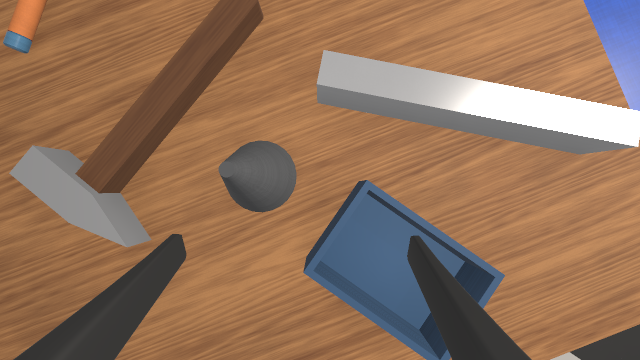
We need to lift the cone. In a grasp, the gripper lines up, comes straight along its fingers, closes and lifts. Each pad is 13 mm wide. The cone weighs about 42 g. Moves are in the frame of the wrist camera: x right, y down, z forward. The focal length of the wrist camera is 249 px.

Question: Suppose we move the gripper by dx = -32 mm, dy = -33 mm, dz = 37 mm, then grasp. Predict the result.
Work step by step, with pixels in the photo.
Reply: Open fingertips: (163, 170) and (329, 171)
Their height above the table: 31 mm
Way in: clear.
The fingers overlap it by 28 mm from their tips.
Width at the pads: 28 mm
Once gripped, the pads press on it about 20° from head-on.
Weight: about 42 g
Center of mass: (253, 174)
The pads can hold that.
Answer: It's held firmly, and lifts cleanly.

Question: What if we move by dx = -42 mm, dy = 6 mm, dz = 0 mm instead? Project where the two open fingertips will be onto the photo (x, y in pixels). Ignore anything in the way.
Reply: (84, 258) and (308, 260)

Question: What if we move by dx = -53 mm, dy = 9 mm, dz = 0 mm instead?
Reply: (57, 266) and (281, 268)

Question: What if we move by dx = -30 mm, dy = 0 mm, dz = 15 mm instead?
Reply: (139, 236) and (335, 238)

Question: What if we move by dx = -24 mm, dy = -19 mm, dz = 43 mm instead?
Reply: (184, 194) and (342, 195)

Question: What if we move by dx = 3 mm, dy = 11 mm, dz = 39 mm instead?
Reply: (225, 246) and (389, 247)

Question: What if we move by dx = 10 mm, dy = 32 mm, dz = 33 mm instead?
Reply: (235, 286) and (406, 288)

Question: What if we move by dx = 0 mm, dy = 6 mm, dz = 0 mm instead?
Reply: (184, 258) and (408, 260)

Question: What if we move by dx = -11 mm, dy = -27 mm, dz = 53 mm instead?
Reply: (213, 180) and (361, 181)
